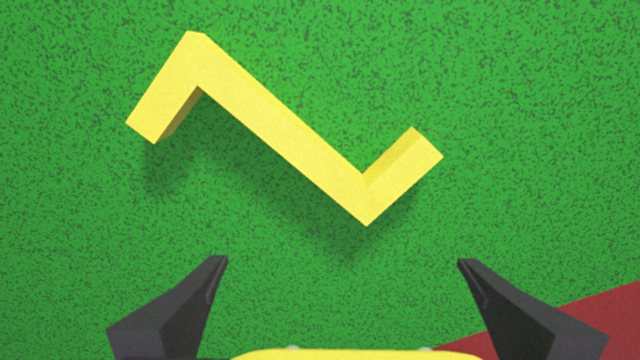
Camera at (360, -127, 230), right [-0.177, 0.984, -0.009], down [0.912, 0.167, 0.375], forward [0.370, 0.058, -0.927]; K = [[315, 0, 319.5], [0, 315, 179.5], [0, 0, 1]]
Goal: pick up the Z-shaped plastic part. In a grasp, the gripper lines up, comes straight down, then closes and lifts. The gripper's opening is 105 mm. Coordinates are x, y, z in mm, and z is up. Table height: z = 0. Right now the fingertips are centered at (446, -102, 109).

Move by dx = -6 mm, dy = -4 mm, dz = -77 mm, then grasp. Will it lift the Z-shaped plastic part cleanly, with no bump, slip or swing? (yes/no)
no

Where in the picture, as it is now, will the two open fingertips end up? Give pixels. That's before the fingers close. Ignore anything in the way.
(254, 181) and (409, 183)

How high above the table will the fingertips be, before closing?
33 mm

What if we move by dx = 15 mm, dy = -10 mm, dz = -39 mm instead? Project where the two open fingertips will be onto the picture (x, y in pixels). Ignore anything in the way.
(228, 236) and (405, 238)

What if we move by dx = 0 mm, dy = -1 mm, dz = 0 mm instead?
(226, 258) and (455, 261)

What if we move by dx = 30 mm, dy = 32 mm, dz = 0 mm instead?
(287, 317) and (497, 319)

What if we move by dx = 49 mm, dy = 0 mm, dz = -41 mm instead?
(241, 282) and (405, 284)
